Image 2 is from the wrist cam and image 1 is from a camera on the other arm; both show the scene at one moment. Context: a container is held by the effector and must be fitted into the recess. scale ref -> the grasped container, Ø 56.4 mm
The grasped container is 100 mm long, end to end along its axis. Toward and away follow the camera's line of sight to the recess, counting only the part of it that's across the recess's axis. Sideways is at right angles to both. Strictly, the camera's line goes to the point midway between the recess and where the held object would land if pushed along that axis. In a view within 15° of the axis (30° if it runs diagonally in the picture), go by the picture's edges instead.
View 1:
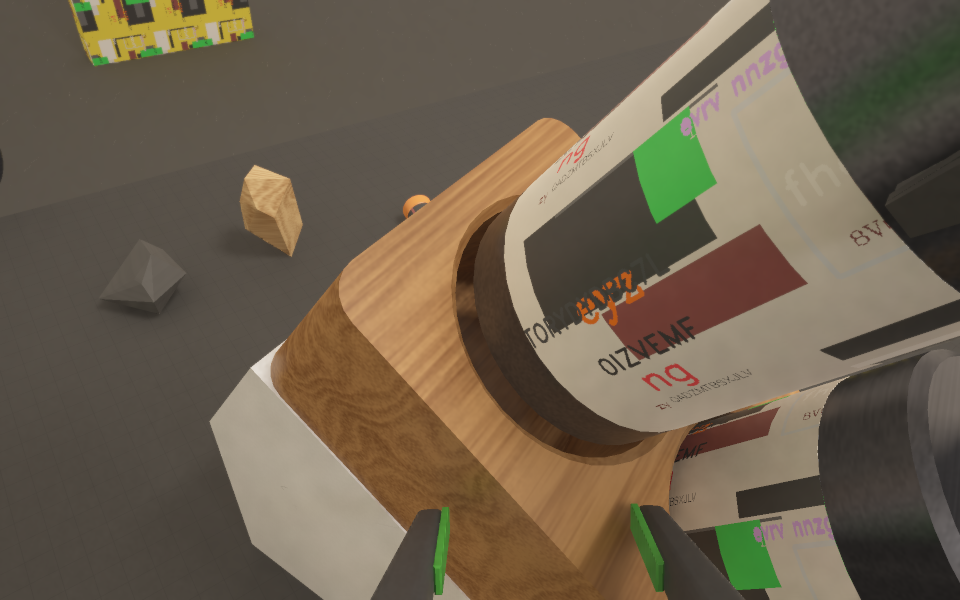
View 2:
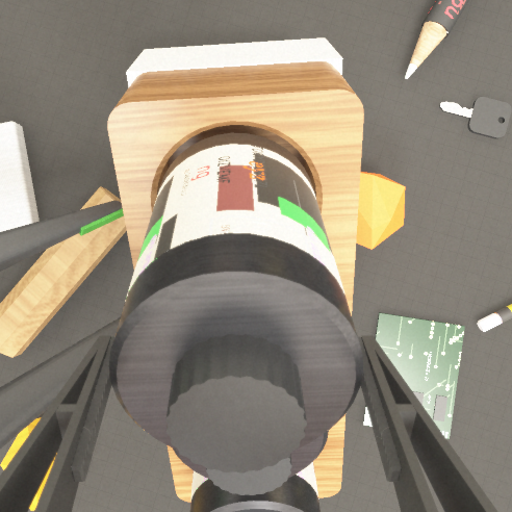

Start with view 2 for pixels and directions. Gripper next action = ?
It's lined up and straight, so push it straight in.
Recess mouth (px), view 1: (578, 319)
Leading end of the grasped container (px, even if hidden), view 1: (581, 316)
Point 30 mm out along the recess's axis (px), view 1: (681, 258)
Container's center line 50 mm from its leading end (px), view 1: (783, 198)
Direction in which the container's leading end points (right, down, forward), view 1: [-0.51, 0.39, 0.77]
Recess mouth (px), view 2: (236, 204)
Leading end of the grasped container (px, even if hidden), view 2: (236, 205)
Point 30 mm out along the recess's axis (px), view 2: (236, 246)
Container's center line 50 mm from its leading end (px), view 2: (236, 285)
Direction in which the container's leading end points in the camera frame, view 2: [0.00, -0.50, 0.87]
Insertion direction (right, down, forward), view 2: [0.00, -0.50, 0.87]
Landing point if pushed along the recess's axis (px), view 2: (236, 204)
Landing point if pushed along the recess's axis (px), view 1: (577, 318)
